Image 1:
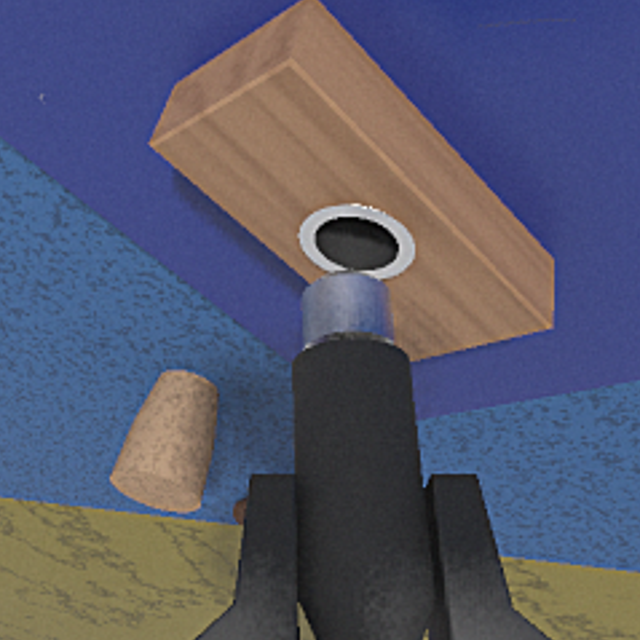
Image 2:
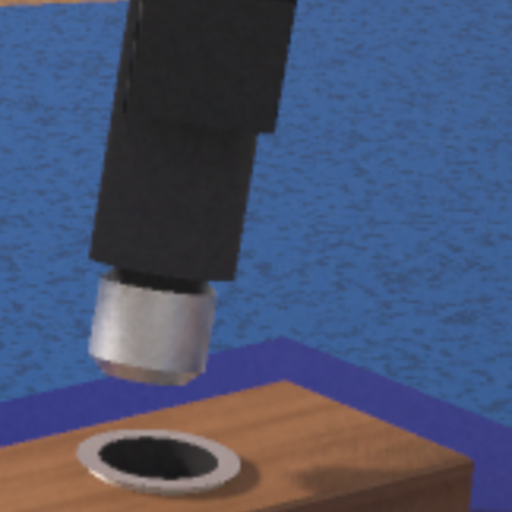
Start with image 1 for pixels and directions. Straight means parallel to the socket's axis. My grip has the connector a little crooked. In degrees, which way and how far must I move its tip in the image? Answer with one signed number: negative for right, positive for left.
-13°
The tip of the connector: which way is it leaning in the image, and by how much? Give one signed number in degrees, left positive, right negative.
13°
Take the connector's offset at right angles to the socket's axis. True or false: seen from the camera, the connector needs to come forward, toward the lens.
False
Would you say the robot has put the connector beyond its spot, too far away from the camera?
No
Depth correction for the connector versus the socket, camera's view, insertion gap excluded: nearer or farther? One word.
farther
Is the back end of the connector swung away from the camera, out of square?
Yes
